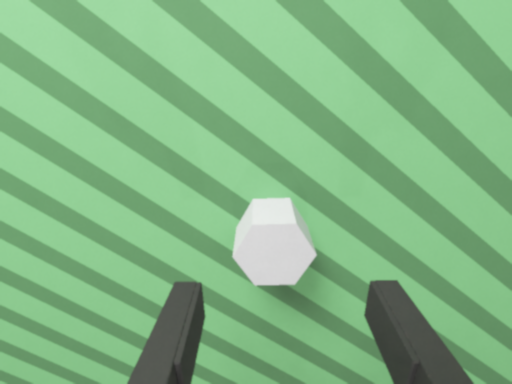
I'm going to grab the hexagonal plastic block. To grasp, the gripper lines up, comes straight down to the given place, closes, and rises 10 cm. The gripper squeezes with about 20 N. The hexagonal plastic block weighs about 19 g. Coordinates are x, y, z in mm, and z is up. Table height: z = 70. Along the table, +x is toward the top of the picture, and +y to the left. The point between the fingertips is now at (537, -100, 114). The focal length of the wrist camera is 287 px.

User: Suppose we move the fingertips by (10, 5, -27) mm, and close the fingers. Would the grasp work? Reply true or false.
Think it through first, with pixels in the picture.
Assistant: Open fingertips: (202, 237) and (338, 235)
Their height above the table: 17 mm
Way in: clear.
The fingers overlap it by 8 mm from their tips.
Width at the pads: 35 mm
Once gripped, the pads press on it head-on.
Weight: about 19 g
Center of mass: (273, 239), 4 mm horizontally from the middle of where it's gripped
The pads can hold that.
Answer: true

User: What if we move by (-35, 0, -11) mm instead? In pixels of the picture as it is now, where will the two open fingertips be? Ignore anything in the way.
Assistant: (213, 341) and (346, 340)

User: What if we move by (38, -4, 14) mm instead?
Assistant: (198, 231) and (417, 229)

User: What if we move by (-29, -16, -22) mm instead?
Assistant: (249, 311) and (375, 310)

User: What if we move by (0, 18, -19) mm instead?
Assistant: (169, 267) and (309, 265)

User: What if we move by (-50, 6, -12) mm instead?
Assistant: (203, 360) and (330, 360)

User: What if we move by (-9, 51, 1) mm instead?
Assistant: (74, 319) and (232, 318)

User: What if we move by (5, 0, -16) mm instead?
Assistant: (209, 261) and (355, 260)

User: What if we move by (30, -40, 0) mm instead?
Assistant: (316, 231) and (499, 229)
